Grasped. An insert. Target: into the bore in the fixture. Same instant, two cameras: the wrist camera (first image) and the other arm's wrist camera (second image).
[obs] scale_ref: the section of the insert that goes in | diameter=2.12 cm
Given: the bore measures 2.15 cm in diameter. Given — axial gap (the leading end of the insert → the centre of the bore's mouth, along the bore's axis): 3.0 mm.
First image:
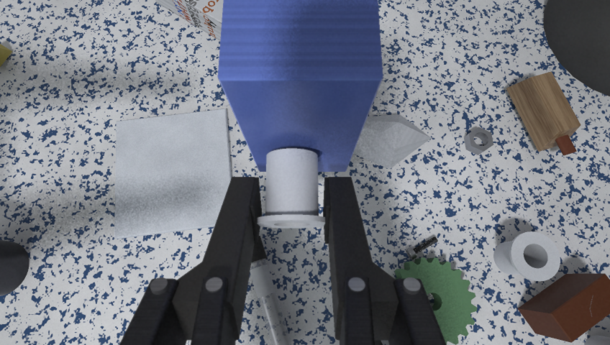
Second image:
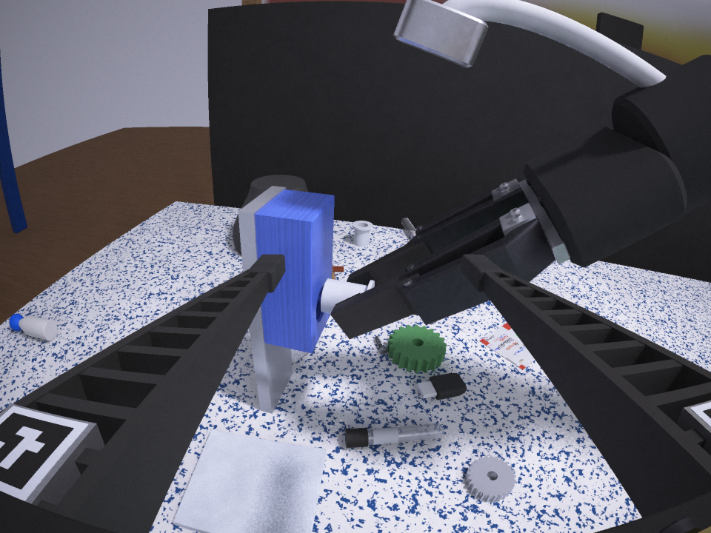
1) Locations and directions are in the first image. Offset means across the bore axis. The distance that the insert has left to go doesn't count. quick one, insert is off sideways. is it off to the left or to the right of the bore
to the left

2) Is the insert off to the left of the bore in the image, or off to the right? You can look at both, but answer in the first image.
It's off to the left.

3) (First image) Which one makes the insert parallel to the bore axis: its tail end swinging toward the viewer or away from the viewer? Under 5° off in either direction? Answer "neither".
neither

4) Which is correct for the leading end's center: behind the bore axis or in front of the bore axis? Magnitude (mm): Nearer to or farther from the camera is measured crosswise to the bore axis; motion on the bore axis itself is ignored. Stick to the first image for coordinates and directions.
In front, 8 mm

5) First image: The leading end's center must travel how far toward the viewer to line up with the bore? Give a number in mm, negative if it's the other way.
-8
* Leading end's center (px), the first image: (292, 156)
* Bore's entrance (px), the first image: (298, 156)
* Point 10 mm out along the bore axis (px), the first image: (297, 178)
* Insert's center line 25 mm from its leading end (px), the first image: (292, 216)
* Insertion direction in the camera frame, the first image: [0.00, -0.96, 0.28]
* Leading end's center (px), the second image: (325, 295)
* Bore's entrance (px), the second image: (321, 303)
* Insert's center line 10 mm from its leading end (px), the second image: (341, 298)
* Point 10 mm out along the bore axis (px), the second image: (336, 306)
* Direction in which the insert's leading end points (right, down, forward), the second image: [-0.97, -0.17, 0.15]
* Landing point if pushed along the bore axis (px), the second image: (320, 294)
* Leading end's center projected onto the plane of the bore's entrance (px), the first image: (292, 149)
